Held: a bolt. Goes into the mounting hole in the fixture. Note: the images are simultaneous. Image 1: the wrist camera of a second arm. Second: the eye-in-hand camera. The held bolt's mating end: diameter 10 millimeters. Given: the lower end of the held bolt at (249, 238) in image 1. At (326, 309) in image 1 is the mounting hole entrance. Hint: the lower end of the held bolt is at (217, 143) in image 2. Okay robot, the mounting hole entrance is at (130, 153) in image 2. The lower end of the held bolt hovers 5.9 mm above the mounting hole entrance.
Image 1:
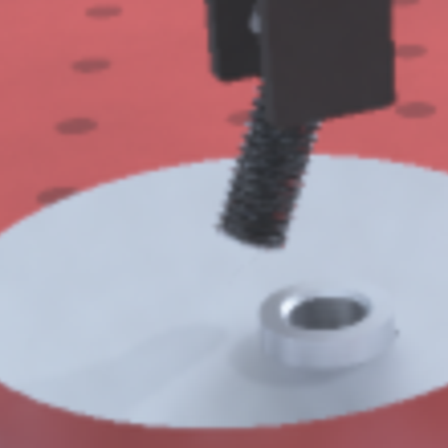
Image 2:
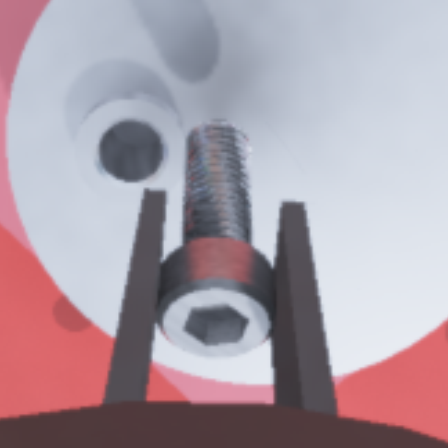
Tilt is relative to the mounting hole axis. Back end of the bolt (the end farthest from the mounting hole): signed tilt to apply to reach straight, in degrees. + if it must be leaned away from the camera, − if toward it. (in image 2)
-22°
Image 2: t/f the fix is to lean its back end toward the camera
true
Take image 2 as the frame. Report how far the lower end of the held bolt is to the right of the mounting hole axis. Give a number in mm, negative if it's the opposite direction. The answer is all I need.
13.0
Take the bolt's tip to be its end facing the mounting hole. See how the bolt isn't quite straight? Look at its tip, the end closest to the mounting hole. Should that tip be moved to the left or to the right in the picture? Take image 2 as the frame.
Right
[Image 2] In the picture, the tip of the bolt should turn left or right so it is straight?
right
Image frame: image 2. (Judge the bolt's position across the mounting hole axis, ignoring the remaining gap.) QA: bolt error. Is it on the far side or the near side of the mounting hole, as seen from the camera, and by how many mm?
Near side, 5.5 mm
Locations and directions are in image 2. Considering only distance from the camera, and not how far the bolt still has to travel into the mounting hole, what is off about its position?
It is too close to the camera
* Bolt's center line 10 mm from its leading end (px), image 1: (270, 168)
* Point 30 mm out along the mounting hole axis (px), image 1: (311, 95)
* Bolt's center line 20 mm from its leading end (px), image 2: (216, 238)
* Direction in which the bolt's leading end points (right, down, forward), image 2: [0.06, -0.68, 0.74]
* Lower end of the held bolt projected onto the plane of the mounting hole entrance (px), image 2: (217, 131)
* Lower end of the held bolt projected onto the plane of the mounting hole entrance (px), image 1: (253, 278)
